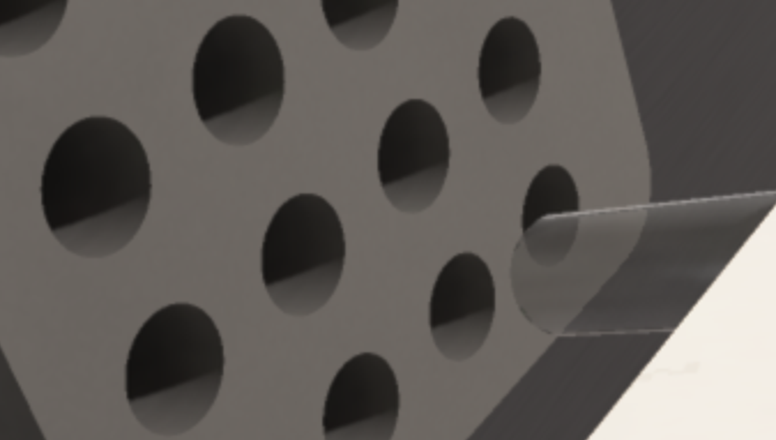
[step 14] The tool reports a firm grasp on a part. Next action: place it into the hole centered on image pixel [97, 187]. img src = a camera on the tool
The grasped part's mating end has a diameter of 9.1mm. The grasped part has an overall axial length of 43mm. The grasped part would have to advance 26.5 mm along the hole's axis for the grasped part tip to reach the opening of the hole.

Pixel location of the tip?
x=549, y=276
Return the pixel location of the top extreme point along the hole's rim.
x=105, y=116
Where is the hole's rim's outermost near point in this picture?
x=41, y=180
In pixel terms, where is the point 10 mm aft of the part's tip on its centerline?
x=649, y=268
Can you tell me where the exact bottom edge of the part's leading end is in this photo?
x=549, y=330
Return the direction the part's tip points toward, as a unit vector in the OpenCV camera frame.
[-0.76, 0.06, 0.65]
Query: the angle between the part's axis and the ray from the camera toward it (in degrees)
45
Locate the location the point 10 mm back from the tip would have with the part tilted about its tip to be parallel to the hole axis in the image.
x=664, y=288
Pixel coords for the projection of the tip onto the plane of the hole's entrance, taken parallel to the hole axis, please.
x=281, y=246
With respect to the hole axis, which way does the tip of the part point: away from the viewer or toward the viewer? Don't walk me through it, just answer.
Away
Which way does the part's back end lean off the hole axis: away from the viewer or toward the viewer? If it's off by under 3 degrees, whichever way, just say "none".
Toward
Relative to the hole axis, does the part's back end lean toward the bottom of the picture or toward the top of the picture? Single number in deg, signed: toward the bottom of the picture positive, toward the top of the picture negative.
-8
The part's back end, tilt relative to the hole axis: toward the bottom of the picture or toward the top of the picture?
Up
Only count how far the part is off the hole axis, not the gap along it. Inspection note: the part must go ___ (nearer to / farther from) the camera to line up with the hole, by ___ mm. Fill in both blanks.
Nearer to, 20.0 mm
